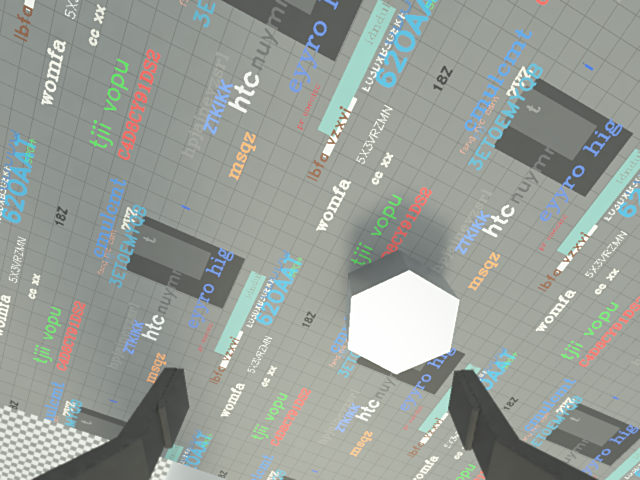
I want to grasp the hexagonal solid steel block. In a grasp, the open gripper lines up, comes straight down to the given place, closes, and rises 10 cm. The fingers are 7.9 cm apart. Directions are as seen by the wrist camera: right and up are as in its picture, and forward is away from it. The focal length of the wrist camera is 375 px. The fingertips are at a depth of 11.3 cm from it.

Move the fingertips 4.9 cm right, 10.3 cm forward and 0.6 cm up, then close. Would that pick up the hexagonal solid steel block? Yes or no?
Yes

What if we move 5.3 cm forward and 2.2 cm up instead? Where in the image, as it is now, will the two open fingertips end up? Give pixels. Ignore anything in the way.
(229, 290) and (408, 292)

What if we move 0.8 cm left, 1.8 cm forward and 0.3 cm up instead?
(182, 357) and (409, 359)
